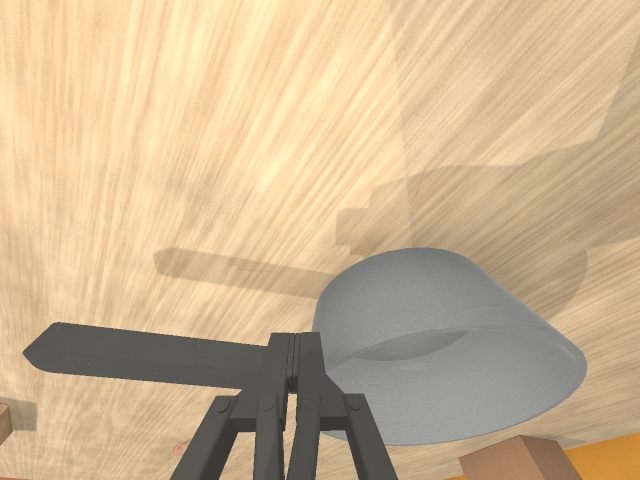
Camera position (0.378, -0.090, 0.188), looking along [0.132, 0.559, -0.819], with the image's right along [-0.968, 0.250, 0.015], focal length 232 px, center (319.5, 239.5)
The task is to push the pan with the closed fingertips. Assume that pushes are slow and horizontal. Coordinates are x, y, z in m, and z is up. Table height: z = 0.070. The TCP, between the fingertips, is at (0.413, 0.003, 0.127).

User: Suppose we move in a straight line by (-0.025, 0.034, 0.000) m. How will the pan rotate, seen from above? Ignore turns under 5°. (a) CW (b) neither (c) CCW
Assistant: b

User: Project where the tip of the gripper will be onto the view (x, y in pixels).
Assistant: (361, 369)
